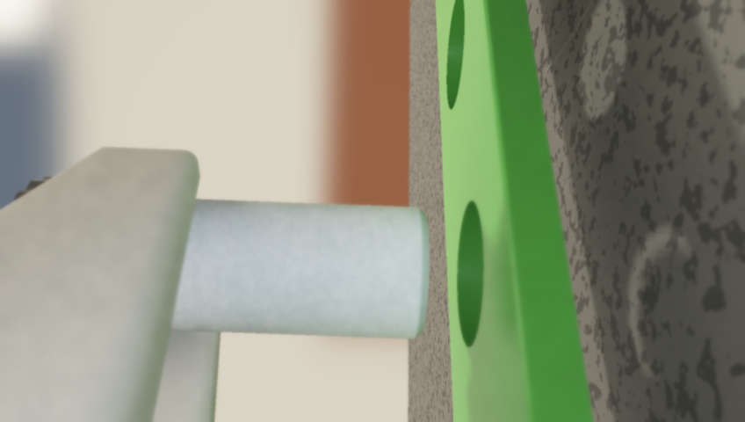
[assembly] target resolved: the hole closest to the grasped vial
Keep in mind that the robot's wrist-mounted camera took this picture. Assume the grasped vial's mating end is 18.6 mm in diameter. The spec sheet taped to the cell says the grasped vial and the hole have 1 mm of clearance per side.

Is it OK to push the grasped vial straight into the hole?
Yes. It's lined up and straight, so guide it straight in.
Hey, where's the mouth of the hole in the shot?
(468, 272)
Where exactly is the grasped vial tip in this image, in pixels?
(422, 272)
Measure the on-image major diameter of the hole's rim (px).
146
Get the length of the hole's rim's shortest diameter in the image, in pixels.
27
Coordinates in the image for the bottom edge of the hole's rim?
(467, 346)
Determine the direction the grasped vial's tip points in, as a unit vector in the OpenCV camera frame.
[1.00, 0.04, 0.01]
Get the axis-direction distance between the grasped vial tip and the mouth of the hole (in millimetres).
6.5
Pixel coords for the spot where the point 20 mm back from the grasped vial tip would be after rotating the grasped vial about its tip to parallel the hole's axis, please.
(282, 267)
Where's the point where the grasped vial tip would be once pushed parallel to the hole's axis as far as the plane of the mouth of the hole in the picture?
(467, 274)
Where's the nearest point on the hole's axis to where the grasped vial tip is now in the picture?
(422, 271)
